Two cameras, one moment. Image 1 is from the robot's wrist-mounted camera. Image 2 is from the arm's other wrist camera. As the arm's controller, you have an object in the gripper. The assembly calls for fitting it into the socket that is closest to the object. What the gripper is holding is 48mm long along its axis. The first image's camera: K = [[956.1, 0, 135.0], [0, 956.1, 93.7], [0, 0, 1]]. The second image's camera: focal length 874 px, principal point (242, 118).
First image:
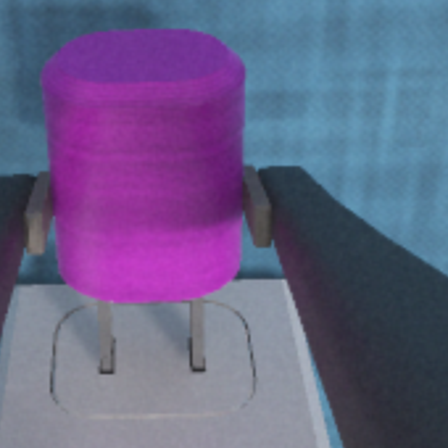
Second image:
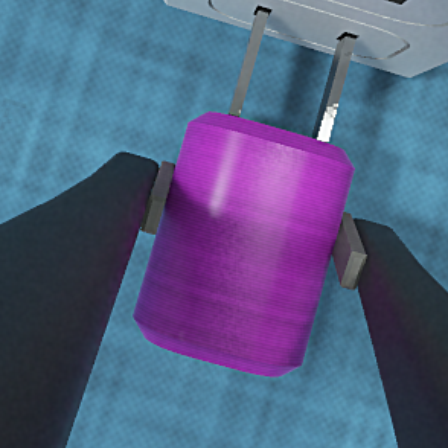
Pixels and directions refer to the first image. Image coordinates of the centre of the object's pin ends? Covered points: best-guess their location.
(152, 354)

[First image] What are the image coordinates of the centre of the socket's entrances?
(152, 355)

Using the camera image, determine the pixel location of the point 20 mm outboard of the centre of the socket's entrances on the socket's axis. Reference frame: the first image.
(149, 242)

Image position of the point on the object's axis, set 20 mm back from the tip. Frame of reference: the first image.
(148, 241)

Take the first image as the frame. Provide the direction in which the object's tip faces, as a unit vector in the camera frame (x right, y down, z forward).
[0.03, 0.87, 0.48]

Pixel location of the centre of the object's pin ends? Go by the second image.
(304, 26)

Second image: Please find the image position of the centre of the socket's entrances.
(305, 25)

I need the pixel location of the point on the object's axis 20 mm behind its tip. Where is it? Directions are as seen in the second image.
(266, 161)

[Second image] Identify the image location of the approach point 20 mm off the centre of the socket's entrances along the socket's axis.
(266, 159)

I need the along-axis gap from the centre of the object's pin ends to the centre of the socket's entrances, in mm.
0.2

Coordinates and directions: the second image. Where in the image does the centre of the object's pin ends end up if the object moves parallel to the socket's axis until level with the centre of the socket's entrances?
(305, 24)

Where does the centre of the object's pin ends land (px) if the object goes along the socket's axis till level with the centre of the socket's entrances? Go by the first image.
(152, 355)

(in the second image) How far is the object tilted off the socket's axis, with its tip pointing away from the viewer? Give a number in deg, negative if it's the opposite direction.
0

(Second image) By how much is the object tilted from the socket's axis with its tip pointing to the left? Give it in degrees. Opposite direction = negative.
0

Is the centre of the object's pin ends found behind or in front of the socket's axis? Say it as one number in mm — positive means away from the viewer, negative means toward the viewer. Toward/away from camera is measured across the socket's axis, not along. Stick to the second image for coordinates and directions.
0.0

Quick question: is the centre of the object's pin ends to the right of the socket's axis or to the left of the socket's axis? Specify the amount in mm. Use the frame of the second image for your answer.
0.0 mm
